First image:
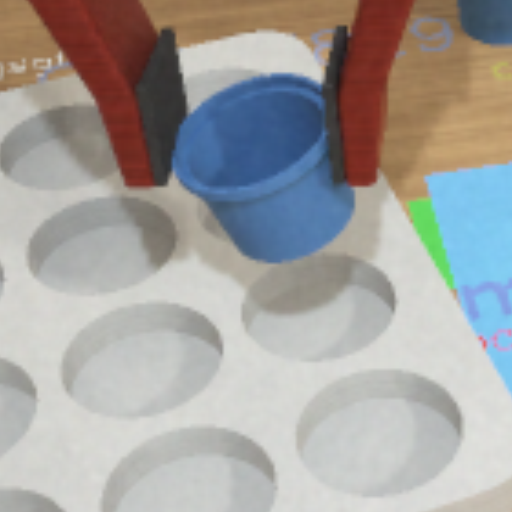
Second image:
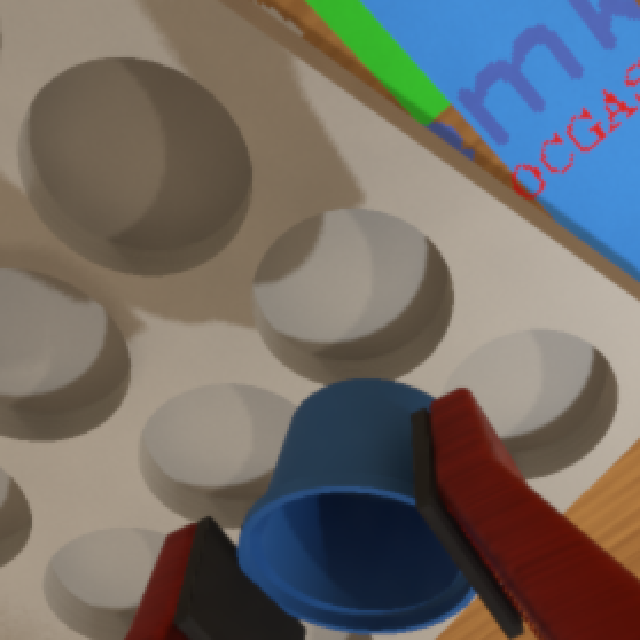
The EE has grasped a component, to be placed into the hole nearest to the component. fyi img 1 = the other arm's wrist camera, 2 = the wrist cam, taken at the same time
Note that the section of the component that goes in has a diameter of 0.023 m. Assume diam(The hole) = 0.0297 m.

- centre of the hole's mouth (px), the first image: [318, 305]
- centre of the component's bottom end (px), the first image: [293, 214]
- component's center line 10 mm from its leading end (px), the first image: [273, 174]
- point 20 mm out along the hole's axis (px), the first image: [307, 227]
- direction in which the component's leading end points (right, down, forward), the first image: [0.24, 0.64, 0.73]
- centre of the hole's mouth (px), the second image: [353, 303]
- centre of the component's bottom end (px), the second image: [377, 443]
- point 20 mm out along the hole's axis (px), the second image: [361, 379]
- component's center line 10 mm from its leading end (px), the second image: [369, 502]
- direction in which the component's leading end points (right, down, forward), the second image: [0.06, -0.76, 0.65]
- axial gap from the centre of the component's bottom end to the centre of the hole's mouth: 27.6 mm
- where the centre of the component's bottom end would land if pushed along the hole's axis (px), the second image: [364, 333]
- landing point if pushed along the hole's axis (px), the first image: [309, 324]

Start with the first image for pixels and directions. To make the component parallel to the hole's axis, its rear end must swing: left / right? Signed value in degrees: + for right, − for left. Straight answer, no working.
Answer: 14

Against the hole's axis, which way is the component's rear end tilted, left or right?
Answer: left

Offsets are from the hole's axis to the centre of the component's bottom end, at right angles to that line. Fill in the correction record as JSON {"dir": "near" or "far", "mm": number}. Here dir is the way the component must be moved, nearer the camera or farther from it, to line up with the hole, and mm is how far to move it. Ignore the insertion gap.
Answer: {"dir": "far", "mm": 4.7}

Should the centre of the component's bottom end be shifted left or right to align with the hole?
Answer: right
